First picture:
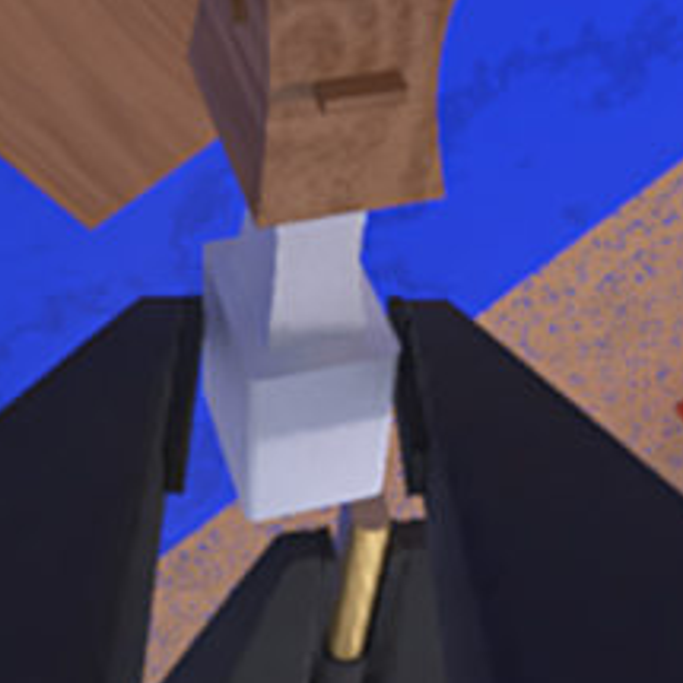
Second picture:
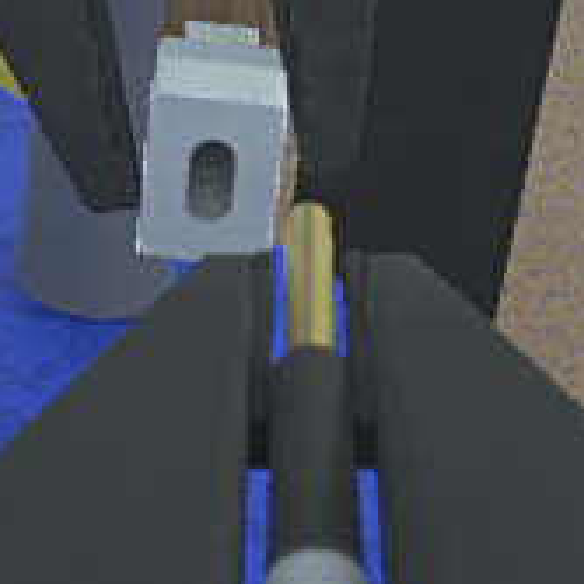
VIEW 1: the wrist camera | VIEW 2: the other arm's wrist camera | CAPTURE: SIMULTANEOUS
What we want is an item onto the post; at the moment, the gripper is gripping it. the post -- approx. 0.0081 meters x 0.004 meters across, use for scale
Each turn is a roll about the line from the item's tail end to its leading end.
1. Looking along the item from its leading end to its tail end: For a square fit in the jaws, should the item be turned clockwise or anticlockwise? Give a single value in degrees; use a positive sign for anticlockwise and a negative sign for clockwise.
17
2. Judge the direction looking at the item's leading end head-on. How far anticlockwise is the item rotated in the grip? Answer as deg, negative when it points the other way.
-17
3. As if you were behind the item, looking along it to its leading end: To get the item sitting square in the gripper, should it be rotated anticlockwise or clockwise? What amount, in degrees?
17 degrees clockwise
